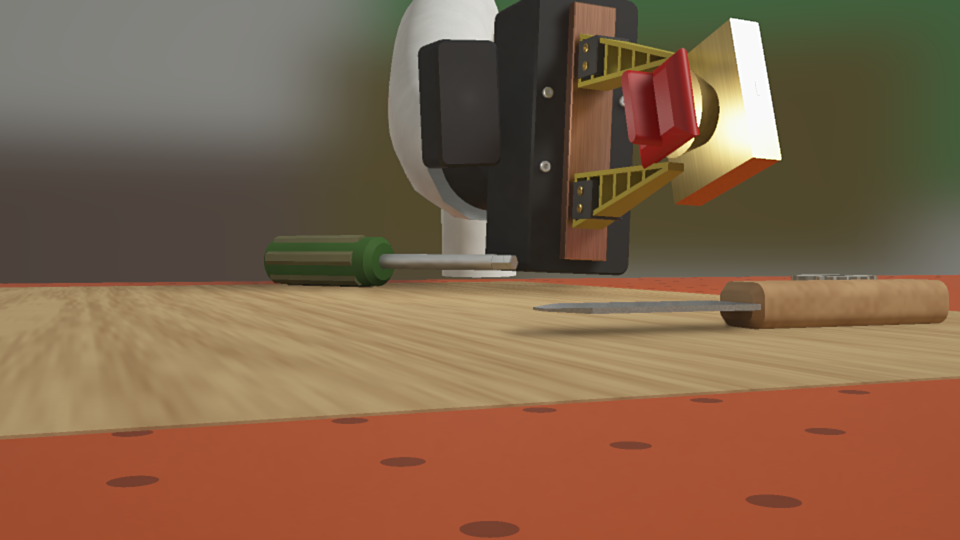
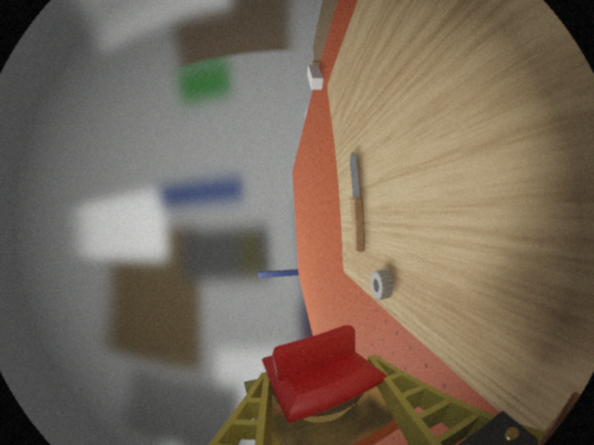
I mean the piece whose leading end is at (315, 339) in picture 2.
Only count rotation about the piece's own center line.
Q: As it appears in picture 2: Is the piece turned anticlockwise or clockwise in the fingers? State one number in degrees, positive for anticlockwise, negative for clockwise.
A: +17.1
